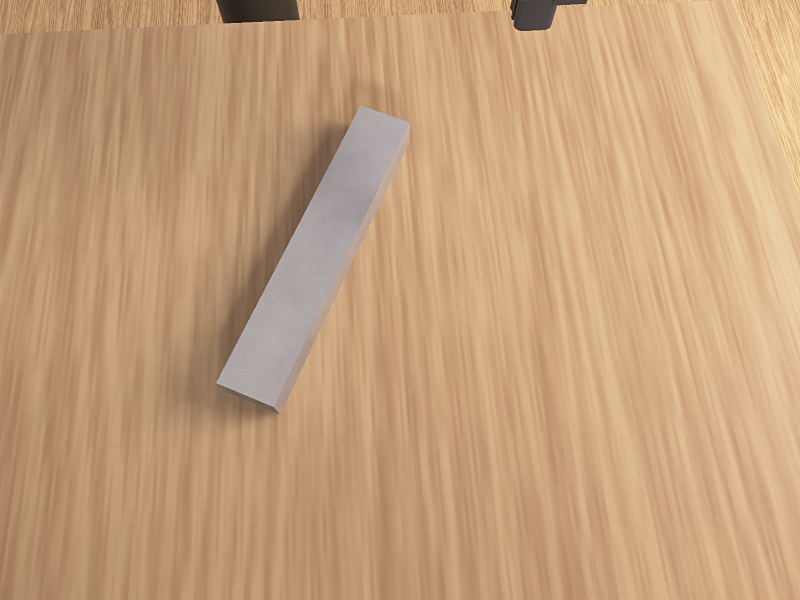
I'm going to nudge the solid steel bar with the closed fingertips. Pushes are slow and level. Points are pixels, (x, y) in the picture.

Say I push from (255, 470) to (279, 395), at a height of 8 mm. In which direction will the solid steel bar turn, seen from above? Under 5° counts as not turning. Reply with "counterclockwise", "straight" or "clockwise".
straight
